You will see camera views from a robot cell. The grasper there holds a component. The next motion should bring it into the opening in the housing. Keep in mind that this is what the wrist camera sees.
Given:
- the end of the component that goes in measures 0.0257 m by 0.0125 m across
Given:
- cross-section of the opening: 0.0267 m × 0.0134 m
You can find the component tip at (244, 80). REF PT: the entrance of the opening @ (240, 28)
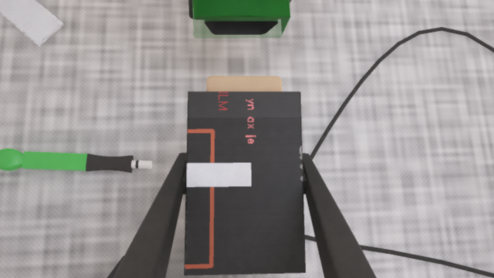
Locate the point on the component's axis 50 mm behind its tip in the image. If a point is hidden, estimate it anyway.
(244, 226)

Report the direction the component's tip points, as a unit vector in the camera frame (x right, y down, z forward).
[-0.01, -0.98, 0.20]

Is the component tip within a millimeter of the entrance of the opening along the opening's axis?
no

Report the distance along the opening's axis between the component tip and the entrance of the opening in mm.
21 mm

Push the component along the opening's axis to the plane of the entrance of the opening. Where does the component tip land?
(241, 23)

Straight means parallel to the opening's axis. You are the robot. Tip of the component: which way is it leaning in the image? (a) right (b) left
a

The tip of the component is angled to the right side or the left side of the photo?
It is angled to the right side.

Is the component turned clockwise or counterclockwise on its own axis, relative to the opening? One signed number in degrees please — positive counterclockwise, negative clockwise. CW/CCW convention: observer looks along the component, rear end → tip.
5

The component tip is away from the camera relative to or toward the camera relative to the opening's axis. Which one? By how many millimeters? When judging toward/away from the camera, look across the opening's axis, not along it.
toward, 4 mm

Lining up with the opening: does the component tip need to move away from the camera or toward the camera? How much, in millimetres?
away, 4 mm
